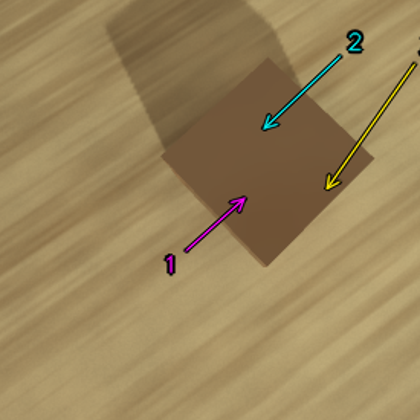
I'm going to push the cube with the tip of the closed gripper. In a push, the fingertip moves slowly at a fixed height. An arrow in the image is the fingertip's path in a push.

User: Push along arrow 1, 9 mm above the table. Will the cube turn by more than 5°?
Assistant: No
